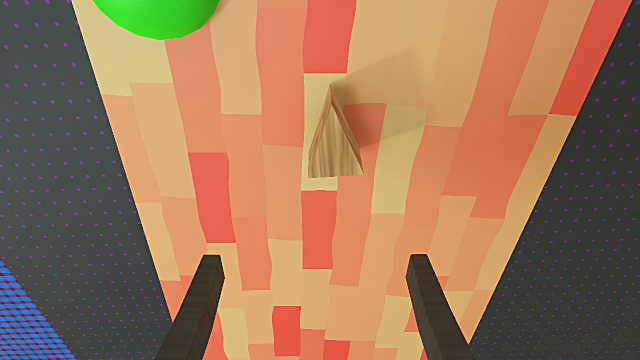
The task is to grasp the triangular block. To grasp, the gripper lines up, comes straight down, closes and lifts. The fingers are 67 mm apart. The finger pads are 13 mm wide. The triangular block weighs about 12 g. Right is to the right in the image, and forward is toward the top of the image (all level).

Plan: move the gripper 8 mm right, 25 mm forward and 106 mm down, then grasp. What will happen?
It's held firmly, and lifts cleanly.

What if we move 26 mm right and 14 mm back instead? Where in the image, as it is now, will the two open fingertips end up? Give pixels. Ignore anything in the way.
[295, 291] and [468, 291]

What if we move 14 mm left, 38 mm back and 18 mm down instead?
[212, 294] and [358, 293]

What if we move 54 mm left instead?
[71, 267] and [258, 267]

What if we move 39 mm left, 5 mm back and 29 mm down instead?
[145, 223] and [302, 223]

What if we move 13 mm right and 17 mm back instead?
[263, 295] and [436, 295]
